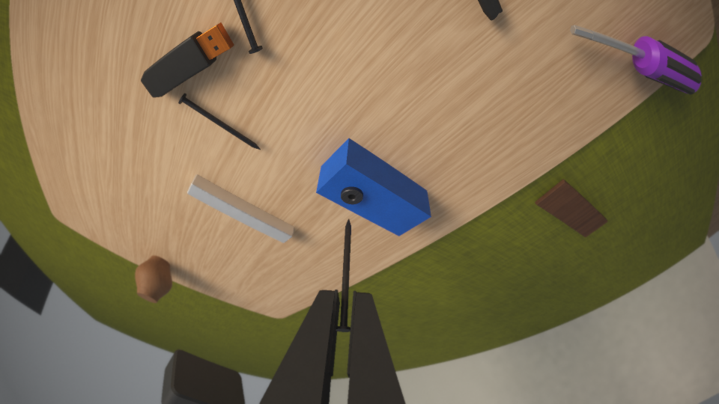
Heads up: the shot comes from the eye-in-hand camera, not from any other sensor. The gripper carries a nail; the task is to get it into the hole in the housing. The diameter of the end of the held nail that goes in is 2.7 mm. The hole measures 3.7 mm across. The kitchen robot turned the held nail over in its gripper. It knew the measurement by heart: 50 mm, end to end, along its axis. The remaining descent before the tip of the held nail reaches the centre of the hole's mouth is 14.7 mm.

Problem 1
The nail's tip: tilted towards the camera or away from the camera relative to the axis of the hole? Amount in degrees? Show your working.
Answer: If it were straight, the nail would be seen about 53° from end-on
It's seen about 56° from end-on
Its tail end leans 56 - 53 = 3° away from the camera, so its tip points towards the camera
Answer: Towards, 3 degrees
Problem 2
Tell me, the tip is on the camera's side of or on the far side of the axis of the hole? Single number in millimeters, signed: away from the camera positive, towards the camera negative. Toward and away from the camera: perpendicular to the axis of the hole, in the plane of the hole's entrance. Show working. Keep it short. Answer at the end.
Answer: Tip at (348,218), hole at (351,197)
Gap along the axis ≈ 14.7 mm
Pushed straight in, it lands at (350,194)
Its miss has a component of 2.9 px towards the camera
Scale that way ≈ 1.37 px/mm
Offset = 2.9 / 1.37 = 2.1 mm
Answer: -2.1
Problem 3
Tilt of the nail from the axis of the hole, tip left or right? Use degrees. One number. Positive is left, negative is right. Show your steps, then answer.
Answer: Tip at (348,218)
50 mm back along its center line: (343,330)
If it were straight, that would be at (341,328)
The difference has a component of 2.5 px right
At about 2.75 px/mm, that's 2.5 / 2.75 = 0.9 mm
Its tail end leans asin(0.9 / 50) = 1° that way, so its tip points left
Answer: 1
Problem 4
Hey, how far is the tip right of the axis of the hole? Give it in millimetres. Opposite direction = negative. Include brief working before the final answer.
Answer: Tip at (348,218), hole at (351,197)
Gap along the axis ≈ 14.7 mm
Pushed straight in, it lands at (350,194)
Its miss has a component of 1.4 px left
Scale that way ≈ 2.06 px/mm
Offset = 1.4 / 2.06 = 0.7 mm
Answer: -0.7
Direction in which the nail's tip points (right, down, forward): [0.02, -0.79, 0.61]
